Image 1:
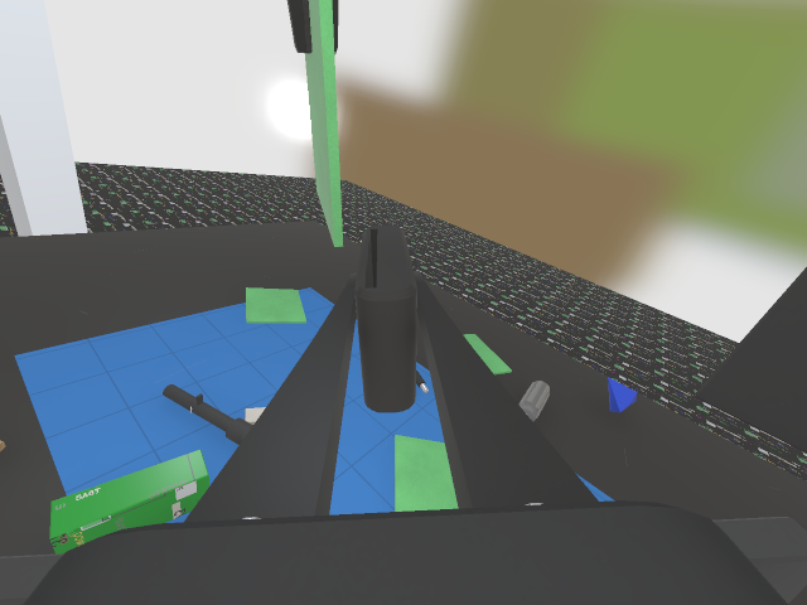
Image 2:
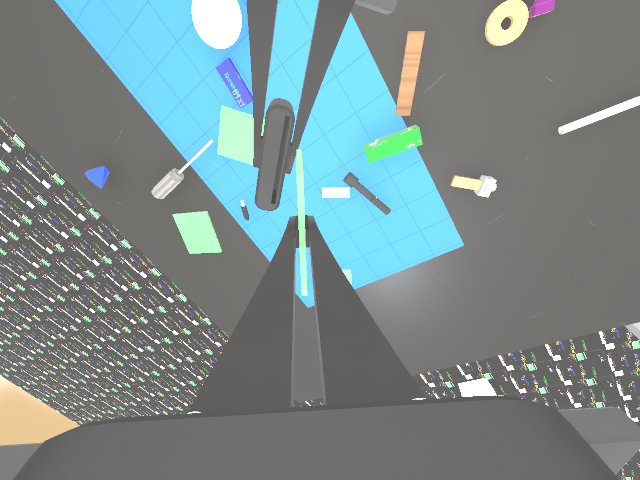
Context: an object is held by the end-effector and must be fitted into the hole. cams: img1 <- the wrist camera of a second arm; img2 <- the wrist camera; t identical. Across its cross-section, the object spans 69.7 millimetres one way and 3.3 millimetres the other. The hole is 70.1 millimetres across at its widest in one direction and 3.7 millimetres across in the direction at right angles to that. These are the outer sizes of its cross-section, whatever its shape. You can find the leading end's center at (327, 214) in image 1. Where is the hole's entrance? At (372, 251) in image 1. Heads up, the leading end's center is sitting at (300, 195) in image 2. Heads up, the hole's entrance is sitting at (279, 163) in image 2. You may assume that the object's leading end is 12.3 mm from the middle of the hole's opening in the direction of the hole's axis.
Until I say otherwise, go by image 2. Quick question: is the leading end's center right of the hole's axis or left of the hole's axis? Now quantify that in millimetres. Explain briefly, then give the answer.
Leading end at (300, 195), hole at (279, 163)
Gap along the axis ≈ 12.3 mm
Pushed straight in, it lands at (300, 189)
Its miss has a component of 18.9 px right
Scale that way ≈ 1.24 px/mm
Offset = 18.9 / 1.24 = 15.2 mm
=> Right, 15.2 mm
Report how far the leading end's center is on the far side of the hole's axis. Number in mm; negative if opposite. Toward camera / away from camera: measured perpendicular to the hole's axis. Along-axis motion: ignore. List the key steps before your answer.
Image 2: leading end at (300, 195), hole at (279, 163)
Image 1: leading end at (327, 214), hole at (372, 251)
Let g be the gap along the axis, d the offset away from image 2's camera, and s the offset to the right in image 2
s ≈ 15.3 mm
In image 2 it looks 22.4 mm out along the axis: 0.29 g + 0.95 d - 0.12 s = 22.4
In image 1 it looks 17.7 mm out along the axis: 0.94 g + 0.33 d - 0.06 s = 17.7
Solving: g = 12.2 mm, d = 21.8 mm
=> 21.8
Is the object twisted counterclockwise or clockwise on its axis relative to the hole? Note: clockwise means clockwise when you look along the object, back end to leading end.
Counterclockwise
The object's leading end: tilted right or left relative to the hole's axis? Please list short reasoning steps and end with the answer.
Leading end at (300, 195)
50 mm back along its center line: (301, 217)
If it were straight, that would be at (304, 226)
The difference has a component of 2.7 px left
At about 1.58 px/mm, that's 2.7 / 1.58 = 1.7 mm
Its back end leans asin(1.7 / 50) = 2° that way, so its leading end points right
=> Right
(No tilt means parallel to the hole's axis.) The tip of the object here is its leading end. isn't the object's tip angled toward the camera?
no
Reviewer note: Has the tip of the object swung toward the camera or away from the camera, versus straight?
The tip has swung 7° away from the camera.
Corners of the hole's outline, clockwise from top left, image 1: (370, 228), (377, 228), (376, 287), (364, 288)
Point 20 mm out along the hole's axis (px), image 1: (369, 203)
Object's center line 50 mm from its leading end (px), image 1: (318, 80)
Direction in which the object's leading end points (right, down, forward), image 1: [-0.04, 0.82, 0.57]
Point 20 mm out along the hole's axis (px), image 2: (279, 172)
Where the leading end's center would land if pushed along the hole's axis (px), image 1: (330, 240)
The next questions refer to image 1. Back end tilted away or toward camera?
toward
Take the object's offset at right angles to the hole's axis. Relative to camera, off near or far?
Far
